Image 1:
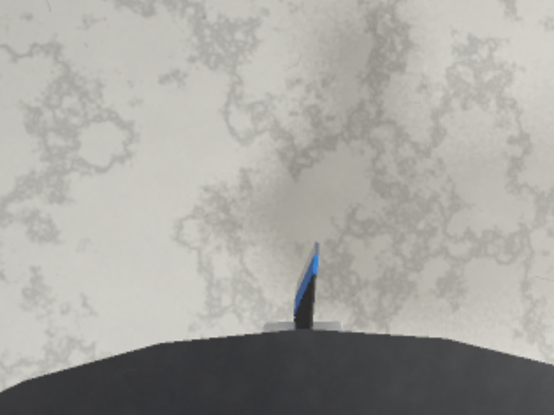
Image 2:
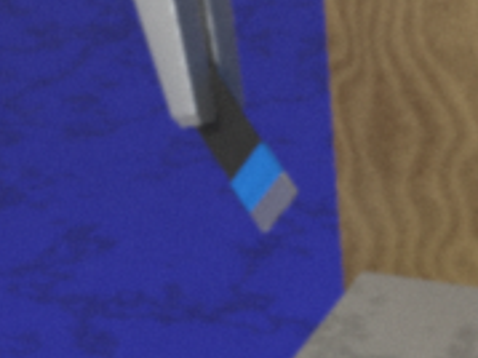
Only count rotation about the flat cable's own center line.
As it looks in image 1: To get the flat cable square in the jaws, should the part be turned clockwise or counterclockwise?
Counterclockwise

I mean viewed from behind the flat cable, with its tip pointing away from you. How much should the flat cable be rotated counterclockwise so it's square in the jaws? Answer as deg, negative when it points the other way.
+18.6
